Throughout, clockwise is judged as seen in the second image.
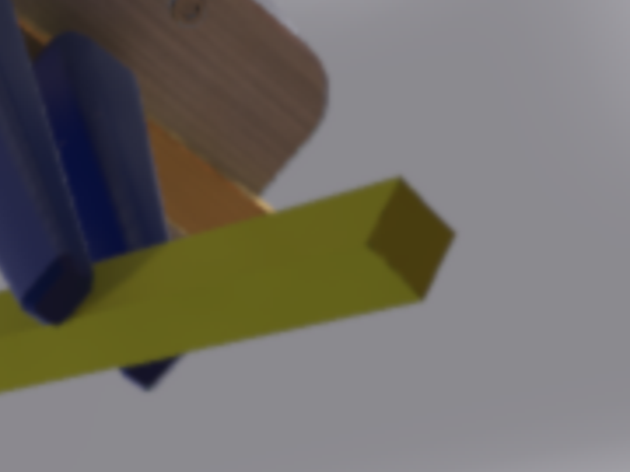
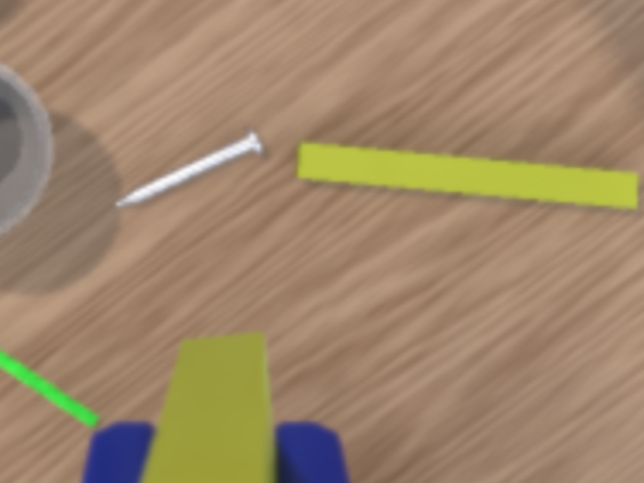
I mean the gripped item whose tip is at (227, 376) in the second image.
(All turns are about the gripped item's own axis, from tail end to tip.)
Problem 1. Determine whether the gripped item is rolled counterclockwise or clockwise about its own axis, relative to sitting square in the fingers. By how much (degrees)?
Counterclockwise, 6 deg
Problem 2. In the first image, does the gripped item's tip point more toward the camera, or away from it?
Toward
